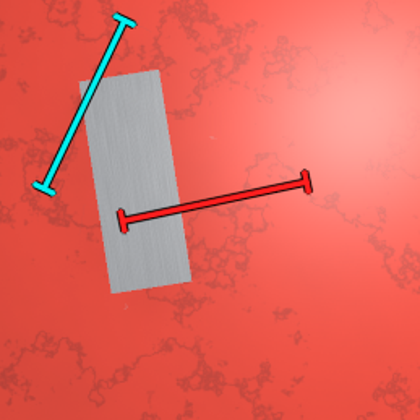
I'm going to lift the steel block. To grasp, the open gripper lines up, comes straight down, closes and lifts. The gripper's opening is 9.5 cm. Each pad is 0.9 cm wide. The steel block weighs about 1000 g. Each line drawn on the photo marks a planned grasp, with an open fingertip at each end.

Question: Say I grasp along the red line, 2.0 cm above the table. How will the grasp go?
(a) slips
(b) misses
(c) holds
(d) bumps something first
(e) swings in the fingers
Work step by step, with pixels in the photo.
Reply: Open fingertips: [122, 221] and [306, 182]
Way in: a finger hits the steel block at [120, 229].
Answer: d
